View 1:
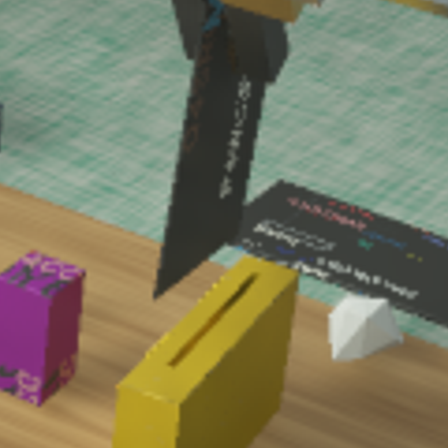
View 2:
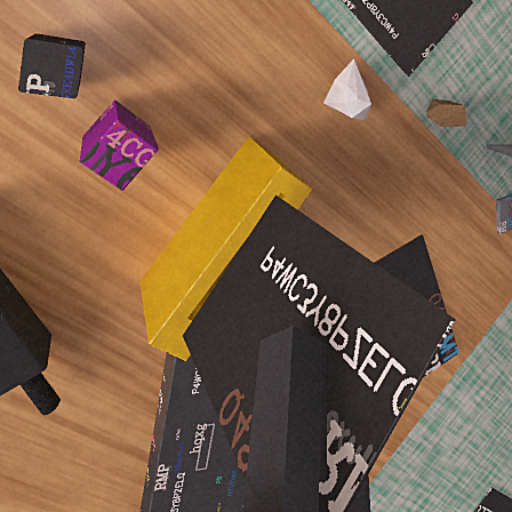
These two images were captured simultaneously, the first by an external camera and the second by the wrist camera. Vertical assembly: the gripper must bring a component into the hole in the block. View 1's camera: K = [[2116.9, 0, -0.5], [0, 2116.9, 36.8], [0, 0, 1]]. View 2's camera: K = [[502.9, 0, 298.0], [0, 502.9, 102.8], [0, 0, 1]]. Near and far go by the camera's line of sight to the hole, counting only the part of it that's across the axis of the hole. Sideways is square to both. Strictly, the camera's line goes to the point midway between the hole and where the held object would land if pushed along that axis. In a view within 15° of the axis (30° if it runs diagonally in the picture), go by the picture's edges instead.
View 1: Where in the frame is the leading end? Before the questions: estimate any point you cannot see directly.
(197, 266)

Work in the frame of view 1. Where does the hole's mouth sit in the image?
(215, 317)

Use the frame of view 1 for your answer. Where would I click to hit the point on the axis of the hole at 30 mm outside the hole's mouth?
(229, 214)

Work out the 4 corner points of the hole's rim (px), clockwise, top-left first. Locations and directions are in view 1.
(253, 271), (262, 274), (174, 367), (166, 364)

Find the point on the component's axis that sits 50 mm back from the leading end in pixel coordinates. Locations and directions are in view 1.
(230, 83)

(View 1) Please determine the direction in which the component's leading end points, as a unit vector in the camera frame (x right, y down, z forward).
[-0.13, 0.94, 0.31]

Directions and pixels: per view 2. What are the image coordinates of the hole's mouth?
(237, 256)

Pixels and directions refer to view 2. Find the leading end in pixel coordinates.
(231, 263)

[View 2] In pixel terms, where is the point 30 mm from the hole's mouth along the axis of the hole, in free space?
(261, 302)

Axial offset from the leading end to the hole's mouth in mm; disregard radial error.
12 mm

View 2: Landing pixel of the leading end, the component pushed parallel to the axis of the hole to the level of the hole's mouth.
(222, 246)

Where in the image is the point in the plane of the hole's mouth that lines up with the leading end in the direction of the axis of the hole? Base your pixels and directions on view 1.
(191, 308)

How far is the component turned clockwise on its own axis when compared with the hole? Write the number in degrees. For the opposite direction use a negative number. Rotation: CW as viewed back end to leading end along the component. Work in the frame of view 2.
0

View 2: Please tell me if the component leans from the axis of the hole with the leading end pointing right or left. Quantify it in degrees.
Left, 6°

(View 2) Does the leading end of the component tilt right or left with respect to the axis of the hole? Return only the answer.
Left

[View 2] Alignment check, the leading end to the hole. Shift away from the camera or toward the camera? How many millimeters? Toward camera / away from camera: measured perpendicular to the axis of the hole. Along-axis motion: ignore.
Away, 6 mm

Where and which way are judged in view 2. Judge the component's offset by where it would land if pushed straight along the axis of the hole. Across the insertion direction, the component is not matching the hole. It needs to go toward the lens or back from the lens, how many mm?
Back from the lens, 6 mm.

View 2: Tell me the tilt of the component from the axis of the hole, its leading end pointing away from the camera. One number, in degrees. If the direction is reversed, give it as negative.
2

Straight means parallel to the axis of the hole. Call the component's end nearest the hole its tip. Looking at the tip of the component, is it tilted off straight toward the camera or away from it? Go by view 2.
Away
